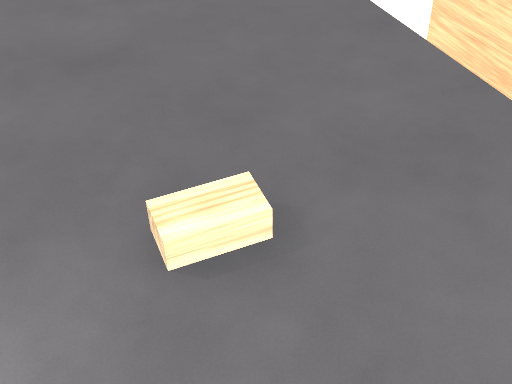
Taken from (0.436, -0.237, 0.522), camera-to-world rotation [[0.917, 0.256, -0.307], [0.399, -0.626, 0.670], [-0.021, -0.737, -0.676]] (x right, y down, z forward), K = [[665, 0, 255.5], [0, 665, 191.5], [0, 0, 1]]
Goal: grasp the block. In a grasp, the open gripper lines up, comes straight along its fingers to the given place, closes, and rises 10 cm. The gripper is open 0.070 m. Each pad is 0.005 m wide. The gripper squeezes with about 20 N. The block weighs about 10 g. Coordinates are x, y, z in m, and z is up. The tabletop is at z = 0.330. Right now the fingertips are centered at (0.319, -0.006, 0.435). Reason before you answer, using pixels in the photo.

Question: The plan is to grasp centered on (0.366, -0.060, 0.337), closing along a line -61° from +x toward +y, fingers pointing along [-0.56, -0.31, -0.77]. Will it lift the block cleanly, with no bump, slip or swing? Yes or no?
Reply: Open fingertips: (272, 156) and (293, 279)
Their height above the table: 0.007 m
Way in: clear.
Between the pads: nothing. They close 0.003 m to the side of it.
Answer: No
